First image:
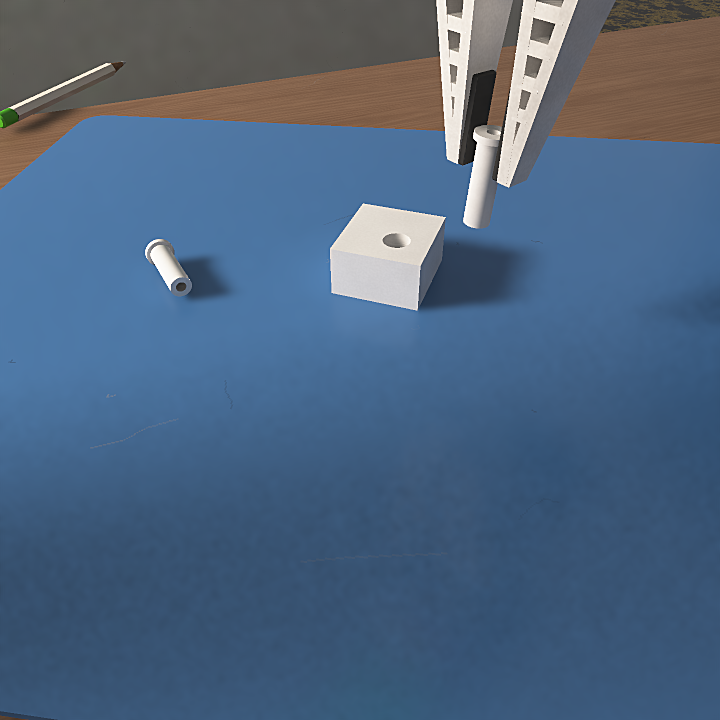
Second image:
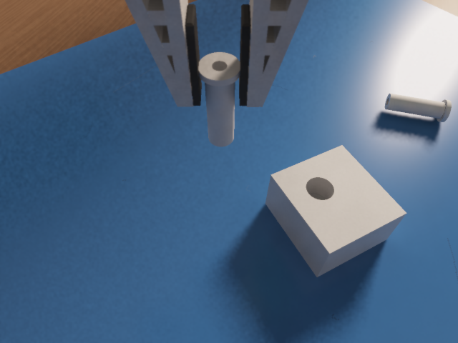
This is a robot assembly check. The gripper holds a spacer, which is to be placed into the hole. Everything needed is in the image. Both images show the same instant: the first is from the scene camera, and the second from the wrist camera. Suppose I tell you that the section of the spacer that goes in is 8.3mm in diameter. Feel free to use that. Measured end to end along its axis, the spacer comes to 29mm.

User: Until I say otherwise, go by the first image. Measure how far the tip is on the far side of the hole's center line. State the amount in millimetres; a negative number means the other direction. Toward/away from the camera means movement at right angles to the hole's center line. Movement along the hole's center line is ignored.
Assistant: -25.9
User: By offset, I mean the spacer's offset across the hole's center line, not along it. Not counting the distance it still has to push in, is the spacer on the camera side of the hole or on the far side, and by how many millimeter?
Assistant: On the camera side, 25.9 mm.
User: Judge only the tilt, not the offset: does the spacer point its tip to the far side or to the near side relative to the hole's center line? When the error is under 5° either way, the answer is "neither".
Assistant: neither
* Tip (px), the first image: (476, 222)
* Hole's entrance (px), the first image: (396, 240)
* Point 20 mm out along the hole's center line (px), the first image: (398, 190)
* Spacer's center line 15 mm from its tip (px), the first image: (485, 176)
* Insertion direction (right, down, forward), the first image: [0.01, 0.75, 0.66]
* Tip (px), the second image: (221, 136)
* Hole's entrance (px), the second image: (320, 188)
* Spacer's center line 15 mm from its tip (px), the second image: (220, 103)
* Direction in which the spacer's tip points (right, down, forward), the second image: [0.00, 0.57, 0.82]
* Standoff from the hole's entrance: 23.9 mm
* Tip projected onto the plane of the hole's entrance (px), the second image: (220, 181)
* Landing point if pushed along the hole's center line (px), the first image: (468, 285)
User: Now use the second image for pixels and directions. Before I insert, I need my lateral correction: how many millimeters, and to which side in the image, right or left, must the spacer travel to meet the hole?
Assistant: 36.5 mm, right
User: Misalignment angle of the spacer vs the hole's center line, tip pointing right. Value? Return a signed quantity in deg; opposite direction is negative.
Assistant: +1.0
